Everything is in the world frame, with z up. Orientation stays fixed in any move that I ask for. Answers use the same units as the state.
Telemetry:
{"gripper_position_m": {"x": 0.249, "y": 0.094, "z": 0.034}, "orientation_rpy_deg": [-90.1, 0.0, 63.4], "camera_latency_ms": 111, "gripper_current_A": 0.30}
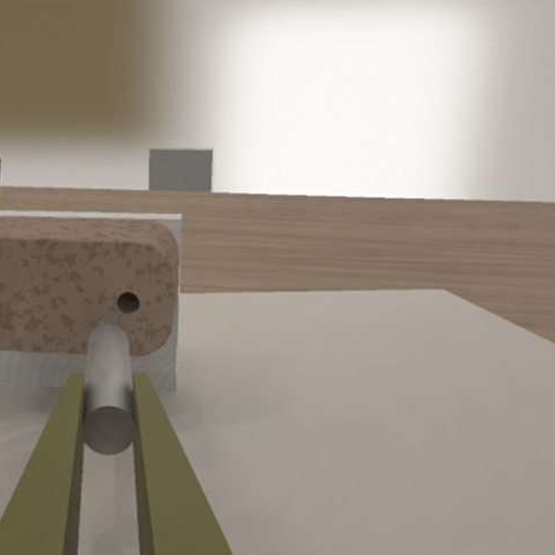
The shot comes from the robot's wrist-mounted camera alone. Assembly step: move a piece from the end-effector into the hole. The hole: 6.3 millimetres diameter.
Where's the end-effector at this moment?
{"x": 0.249, "y": 0.094, "z": 0.034}
